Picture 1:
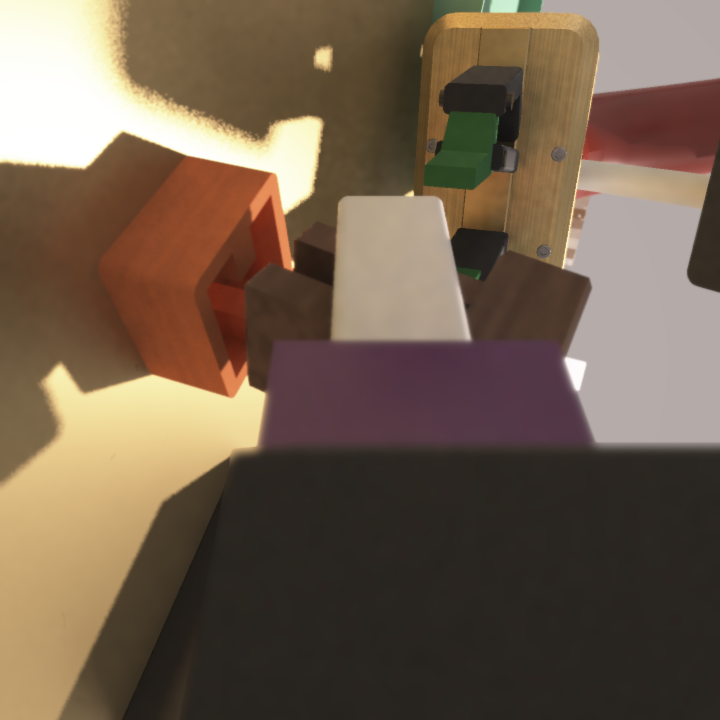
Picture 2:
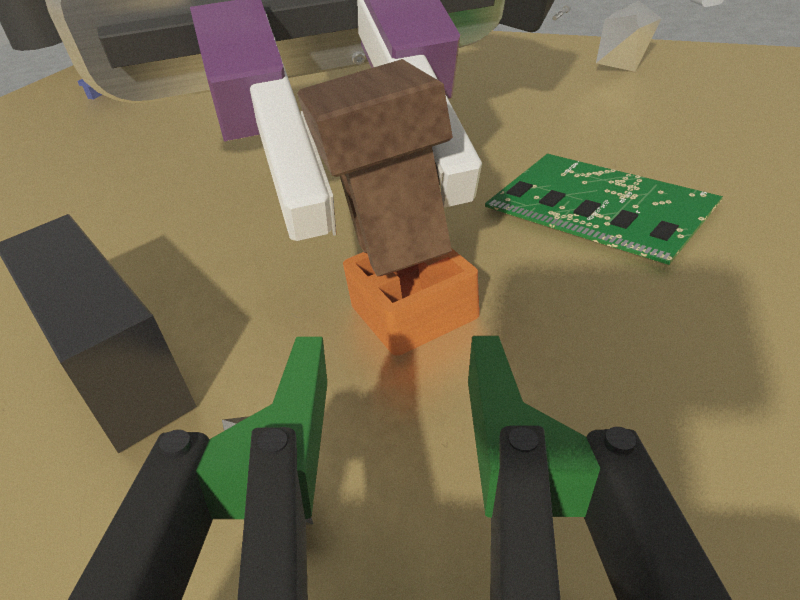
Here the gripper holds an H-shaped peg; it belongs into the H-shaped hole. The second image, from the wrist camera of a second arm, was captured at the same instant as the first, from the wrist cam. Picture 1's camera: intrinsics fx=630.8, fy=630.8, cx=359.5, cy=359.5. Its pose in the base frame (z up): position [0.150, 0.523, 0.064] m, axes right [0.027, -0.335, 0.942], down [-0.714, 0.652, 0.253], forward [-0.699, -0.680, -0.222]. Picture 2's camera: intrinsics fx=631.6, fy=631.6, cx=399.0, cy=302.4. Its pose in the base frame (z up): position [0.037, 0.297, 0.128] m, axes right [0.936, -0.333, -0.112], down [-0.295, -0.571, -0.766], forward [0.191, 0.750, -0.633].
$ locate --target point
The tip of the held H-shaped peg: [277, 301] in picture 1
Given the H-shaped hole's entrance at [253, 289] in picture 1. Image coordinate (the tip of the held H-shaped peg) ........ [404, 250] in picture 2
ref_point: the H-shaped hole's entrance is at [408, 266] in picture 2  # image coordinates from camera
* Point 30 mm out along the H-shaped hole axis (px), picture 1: [412, 329]
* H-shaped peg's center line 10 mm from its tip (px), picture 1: [326, 321]
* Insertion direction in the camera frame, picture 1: [-0.94, -0.25, 0.22]
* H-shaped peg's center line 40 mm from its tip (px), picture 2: [372, 118]
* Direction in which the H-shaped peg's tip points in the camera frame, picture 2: [0.21, 0.81, 0.55]
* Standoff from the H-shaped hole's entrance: 5 mm
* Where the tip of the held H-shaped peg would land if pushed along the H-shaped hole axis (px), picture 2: [406, 264]
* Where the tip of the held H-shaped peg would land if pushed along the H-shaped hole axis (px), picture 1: [250, 294]
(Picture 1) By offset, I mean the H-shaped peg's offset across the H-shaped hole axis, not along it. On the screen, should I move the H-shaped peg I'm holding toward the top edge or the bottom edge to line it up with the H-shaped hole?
top
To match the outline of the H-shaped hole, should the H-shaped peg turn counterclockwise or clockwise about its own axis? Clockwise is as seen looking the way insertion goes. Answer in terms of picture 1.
Counterclockwise
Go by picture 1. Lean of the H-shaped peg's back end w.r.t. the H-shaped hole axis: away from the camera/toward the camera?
Toward
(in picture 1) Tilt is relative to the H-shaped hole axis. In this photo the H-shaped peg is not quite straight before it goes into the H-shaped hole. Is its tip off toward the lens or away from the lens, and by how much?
Away from the lens, 2.8°
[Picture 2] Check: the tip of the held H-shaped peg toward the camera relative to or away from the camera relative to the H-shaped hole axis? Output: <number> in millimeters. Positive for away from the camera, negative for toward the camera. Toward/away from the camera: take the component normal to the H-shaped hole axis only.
1
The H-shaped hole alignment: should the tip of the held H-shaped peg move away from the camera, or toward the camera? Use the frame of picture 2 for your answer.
Toward
